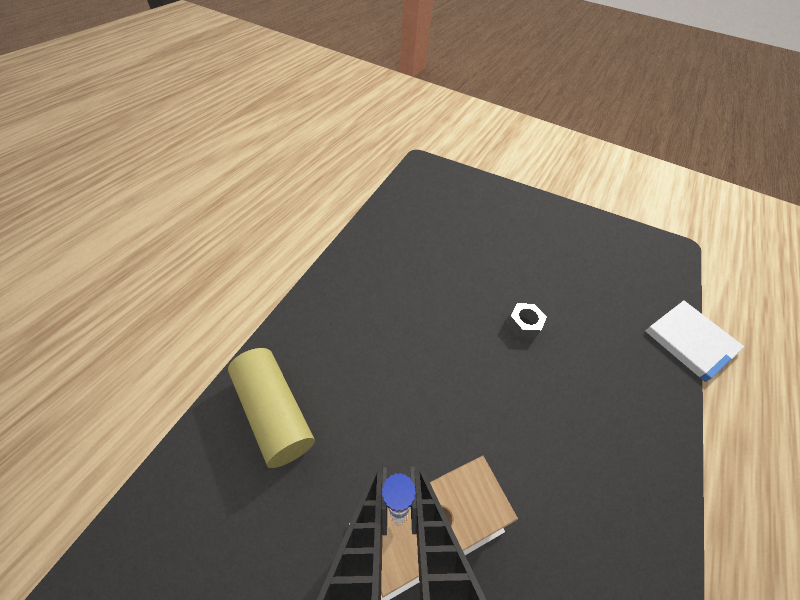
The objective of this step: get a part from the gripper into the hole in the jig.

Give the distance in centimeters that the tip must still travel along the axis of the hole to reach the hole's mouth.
Can't tell exactly when looking along the axis: about 0.00 to 2.00 cm. A look from the side would help.

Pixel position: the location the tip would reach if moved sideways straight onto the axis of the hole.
(443, 517)

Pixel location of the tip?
(399, 515)

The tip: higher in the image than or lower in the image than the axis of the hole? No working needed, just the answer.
Higher

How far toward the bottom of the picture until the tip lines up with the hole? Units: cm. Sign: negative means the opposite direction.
0.07

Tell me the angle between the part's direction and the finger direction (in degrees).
60 degrees

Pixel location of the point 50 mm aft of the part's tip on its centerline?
(398, 502)

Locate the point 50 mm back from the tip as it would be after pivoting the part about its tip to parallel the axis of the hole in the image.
(407, 499)

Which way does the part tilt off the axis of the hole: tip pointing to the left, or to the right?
Right

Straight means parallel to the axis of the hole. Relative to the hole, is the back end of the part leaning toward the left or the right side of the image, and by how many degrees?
Toward the left side, 3 degrees

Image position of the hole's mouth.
(441, 519)

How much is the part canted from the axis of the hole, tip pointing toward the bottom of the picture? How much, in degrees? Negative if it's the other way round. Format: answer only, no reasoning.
-1

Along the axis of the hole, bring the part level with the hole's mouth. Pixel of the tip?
(398, 517)

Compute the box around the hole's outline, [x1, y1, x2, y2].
[430, 506, 452, 532]
